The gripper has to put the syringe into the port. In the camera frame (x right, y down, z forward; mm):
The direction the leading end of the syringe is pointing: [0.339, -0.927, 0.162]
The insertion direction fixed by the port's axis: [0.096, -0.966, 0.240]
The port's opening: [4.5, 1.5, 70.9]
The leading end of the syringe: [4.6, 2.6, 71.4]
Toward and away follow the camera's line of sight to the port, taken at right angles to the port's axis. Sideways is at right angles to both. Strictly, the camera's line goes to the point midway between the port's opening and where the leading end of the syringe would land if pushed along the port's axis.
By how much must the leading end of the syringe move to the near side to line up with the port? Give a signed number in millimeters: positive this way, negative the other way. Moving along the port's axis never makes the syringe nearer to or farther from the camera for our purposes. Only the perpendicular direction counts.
1
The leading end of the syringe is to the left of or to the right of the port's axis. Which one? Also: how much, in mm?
0 mm
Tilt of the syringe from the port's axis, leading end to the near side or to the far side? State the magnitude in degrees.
near side, 3°
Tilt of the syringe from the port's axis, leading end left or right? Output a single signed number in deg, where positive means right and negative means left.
14
